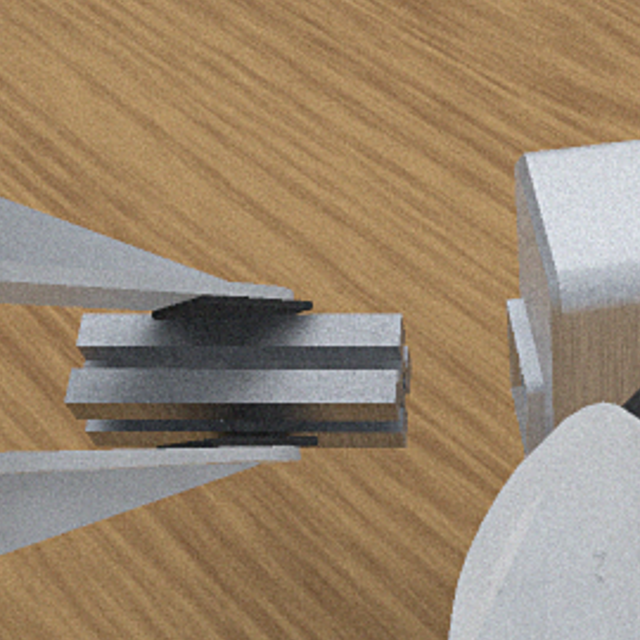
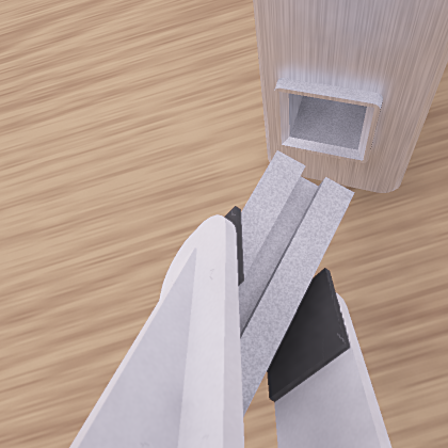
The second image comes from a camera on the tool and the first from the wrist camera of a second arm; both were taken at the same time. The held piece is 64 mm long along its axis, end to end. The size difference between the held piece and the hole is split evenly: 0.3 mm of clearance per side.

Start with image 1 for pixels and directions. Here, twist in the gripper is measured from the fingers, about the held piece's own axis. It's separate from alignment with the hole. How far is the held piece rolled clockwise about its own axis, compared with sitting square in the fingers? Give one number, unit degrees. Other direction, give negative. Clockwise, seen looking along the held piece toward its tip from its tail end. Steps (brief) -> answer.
Across its tip, its midline runs from (400, 426) to (406, 339)
Square in the fingers, that would run from (403, 431) to (404, 333)
So it's rolled about 24° counterclockwise
So: -24

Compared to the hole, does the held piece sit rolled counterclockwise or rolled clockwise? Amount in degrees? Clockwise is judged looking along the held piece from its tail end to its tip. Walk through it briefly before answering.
Across its tip, its midline runs from (400, 426) to (406, 339)
Matched to the hole, that would run from (399, 418) to (408, 347)
So it's rolled about 16° clockwise
So: 16° clockwise

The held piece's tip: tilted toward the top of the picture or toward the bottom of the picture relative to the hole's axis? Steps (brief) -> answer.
Tip at (403, 382)
50 mm back along its center line: (157, 381)
If it were straight, that would be at (152, 416)
The difference has a component of 34.1 px toward the top of the picture
At about 4.98 px/mm, that's 34.1 / 4.98 = 6.8 mm
Its tail end leans asin(6.8 / 50) = 8° that way, so its tip points toward the bottom of the picture
So: down

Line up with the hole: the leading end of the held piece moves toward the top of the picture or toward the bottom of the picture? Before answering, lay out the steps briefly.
Tip at (403, 382), hole at (517, 388)
Gap along the axis ≈ 23.3 mm
Pushed straight in, it lands at (517, 367)
Its miss has a component of 20.9 px toward the top of the picture
Scale that way ≈ 4.84 px/mm
Offset = 20.9 / 4.84 = 4.3 mm
So: down

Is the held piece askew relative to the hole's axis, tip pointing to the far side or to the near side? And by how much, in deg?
7° to the near side

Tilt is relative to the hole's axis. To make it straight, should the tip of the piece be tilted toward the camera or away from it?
The tip should be tilted 7° away from the camera.

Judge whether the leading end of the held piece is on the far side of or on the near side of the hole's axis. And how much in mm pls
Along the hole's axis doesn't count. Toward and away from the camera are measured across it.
5.0 mm to the near side

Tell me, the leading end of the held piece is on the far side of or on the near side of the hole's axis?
near side

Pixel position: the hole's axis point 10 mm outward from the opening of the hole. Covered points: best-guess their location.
(470, 394)

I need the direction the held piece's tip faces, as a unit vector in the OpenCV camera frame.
[1.00, 0.00, -0.01]

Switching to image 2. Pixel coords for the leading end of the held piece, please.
(304, 187)

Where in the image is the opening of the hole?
(323, 128)

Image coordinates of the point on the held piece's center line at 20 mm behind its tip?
(267, 255)

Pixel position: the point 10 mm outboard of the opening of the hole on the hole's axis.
(314, 157)

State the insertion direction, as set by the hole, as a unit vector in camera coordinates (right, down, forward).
[0.31, -0.87, 0.38]

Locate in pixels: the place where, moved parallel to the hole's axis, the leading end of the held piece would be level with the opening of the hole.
(325, 113)

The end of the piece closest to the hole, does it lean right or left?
It leans right.

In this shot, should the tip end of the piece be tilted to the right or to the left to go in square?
It should be tilted to the left.
